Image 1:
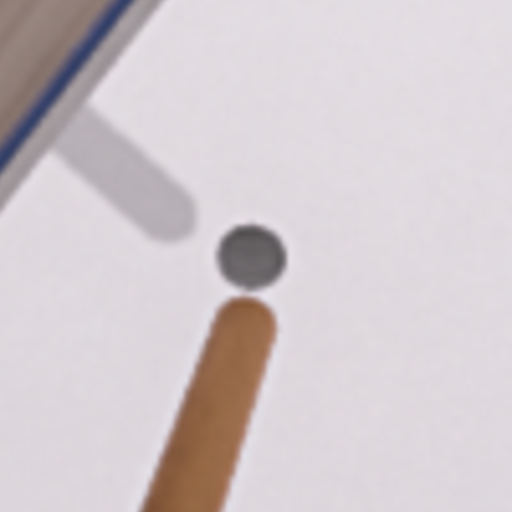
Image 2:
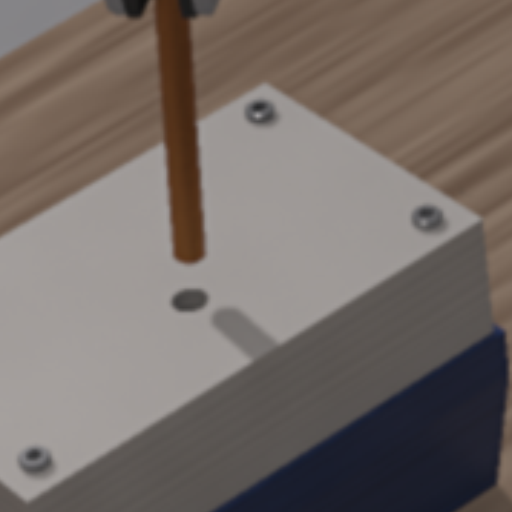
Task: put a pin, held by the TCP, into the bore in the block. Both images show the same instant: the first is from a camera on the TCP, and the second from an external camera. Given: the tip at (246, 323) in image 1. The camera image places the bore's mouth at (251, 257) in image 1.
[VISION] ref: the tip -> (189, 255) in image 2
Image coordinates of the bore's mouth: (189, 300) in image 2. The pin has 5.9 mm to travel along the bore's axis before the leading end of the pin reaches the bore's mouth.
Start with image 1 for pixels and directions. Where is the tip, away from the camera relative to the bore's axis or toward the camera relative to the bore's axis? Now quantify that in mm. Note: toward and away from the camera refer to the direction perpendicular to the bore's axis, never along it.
2.6 mm away
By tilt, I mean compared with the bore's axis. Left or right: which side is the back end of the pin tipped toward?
Left
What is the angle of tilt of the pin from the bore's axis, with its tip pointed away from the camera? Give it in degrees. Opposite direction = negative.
1.0
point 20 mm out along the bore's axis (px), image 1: (236, 375)
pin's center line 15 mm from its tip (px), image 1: (215, 413)
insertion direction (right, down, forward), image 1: [0.04, -0.19, 0.98]
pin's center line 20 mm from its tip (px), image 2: (181, 145)
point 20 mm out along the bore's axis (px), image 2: (171, 188)
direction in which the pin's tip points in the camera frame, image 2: [0.07, 0.74, 0.67]
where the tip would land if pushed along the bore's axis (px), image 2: (195, 288)
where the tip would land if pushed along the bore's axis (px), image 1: (250, 290)
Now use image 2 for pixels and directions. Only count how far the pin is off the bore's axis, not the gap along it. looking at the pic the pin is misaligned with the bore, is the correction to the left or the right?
to the left
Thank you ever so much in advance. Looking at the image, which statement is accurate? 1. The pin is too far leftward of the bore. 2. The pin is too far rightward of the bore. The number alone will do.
2
